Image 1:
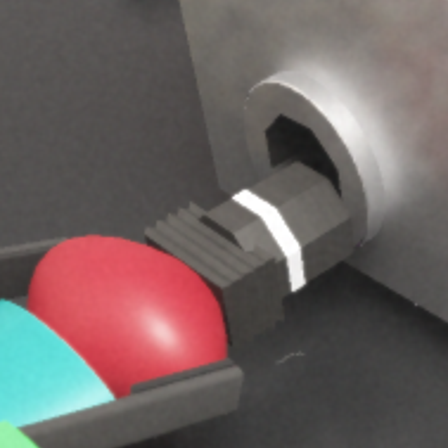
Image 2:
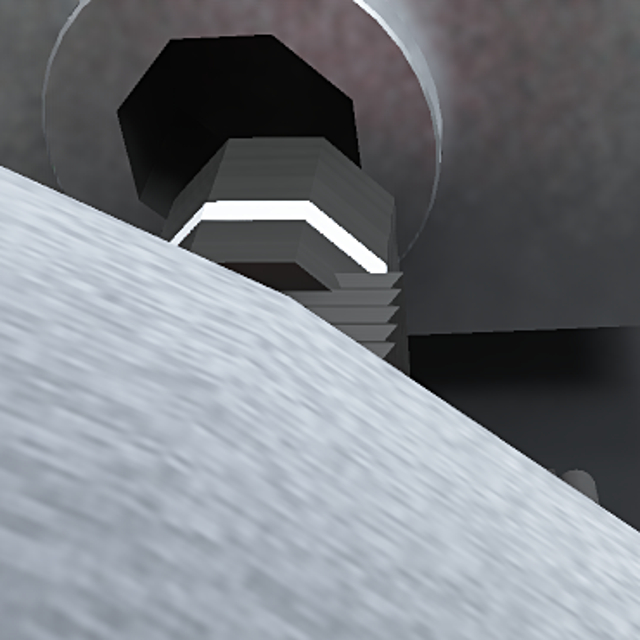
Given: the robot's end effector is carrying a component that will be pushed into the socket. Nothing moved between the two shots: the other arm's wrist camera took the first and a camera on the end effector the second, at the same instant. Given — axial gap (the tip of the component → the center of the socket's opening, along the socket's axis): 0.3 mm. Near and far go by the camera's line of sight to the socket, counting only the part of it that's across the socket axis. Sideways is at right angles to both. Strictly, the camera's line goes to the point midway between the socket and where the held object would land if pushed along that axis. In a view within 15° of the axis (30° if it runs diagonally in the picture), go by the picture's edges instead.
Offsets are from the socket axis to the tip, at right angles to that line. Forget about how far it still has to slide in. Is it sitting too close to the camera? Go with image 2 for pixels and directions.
No
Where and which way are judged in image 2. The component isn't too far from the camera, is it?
Yes, it is.
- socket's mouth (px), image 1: (303, 169)
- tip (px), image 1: (319, 211)
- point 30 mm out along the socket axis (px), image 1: (193, 233)
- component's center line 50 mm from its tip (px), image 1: (132, 324)
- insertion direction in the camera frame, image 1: [0.71, -0.52, 0.48]
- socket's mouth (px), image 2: (242, 151)
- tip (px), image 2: (290, 233)
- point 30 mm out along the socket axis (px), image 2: (192, 309)
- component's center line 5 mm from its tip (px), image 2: (285, 257)
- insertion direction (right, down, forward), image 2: [0.00, -0.67, 0.75]
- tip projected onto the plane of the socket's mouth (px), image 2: (291, 232)
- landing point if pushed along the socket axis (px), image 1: (319, 211)
